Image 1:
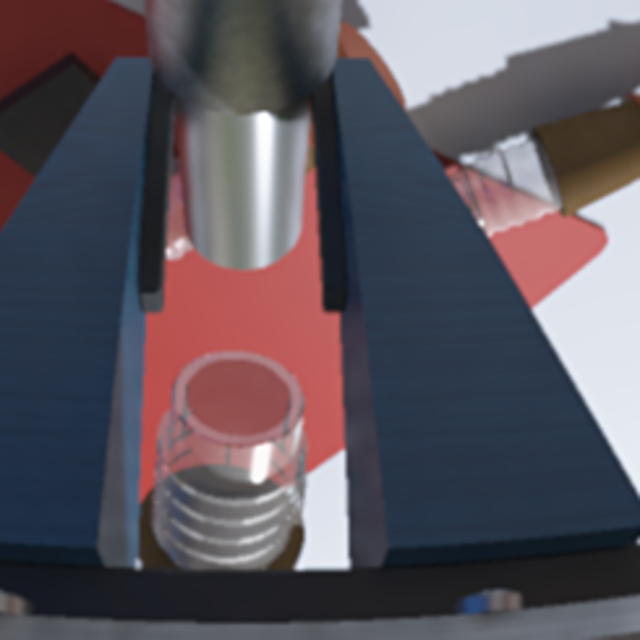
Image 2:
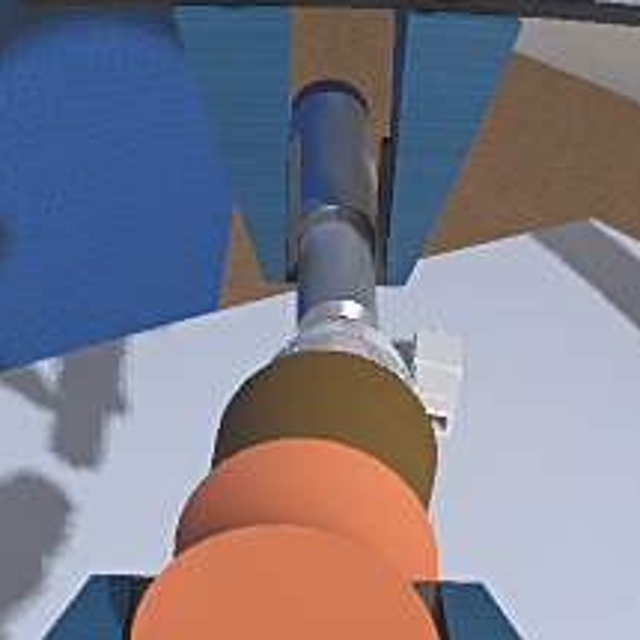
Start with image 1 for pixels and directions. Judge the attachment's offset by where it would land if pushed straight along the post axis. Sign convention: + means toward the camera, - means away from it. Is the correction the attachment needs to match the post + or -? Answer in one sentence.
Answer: The correction is -.
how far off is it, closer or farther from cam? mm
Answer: closer, 12 mm
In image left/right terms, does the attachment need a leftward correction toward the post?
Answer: No
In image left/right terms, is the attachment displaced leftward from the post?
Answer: Yes
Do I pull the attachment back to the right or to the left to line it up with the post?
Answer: right
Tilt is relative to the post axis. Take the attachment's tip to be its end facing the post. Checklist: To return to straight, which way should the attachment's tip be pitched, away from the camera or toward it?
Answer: The tip should be pitched 18° toward the camera.
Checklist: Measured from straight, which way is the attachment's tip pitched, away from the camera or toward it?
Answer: The tip is pitched 18° away from the camera.
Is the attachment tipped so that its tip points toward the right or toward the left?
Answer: Its tip points toward the right.
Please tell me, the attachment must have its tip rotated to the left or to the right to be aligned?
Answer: To the left.
